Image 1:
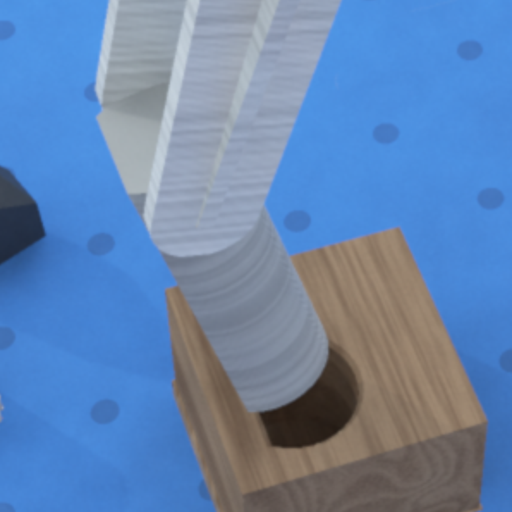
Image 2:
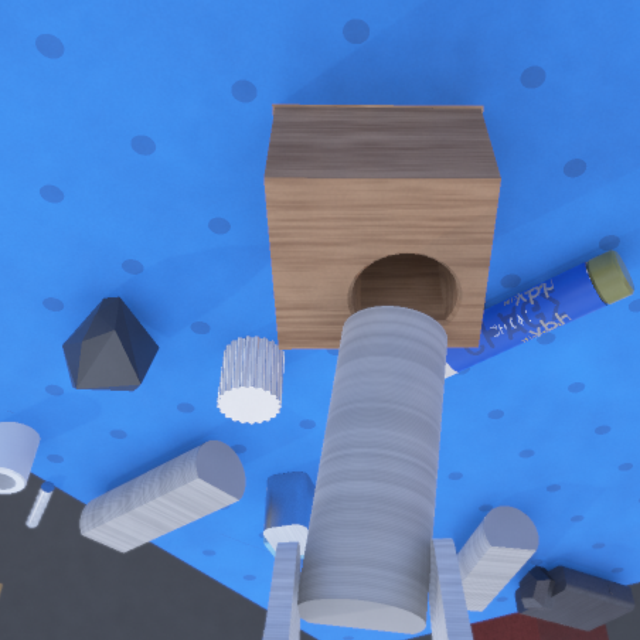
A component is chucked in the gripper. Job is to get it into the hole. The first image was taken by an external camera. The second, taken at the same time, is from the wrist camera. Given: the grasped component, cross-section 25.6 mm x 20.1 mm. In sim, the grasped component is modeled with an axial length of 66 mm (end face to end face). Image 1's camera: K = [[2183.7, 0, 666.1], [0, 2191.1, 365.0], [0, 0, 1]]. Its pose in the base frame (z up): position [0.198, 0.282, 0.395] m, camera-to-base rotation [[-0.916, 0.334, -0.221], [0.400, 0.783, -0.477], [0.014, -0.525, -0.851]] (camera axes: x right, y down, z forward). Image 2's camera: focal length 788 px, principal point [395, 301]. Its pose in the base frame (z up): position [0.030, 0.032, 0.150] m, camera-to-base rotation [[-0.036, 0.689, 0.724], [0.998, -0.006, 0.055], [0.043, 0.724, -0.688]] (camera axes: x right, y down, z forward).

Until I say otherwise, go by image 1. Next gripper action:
Tilt the component's rear end 16 deg right and 4 deg closer to the camera, pivoting on its tip. Shift the component 5.0 mm right and 1.5 mm closer to the camera. Then slide it straight in.
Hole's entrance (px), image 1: [292, 389]
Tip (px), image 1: [266, 358]
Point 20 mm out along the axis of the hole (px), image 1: [290, 333]
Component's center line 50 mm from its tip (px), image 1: [181, 196]
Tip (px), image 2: [394, 337]
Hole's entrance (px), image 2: [405, 298]
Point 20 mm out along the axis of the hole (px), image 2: [409, 354]
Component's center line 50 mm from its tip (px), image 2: [370, 538]
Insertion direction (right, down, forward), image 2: [-0.05, -0.64, 0.77]
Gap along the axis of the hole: 9.3 mm
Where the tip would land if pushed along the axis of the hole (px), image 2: [393, 312]
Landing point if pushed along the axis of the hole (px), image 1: [267, 384]
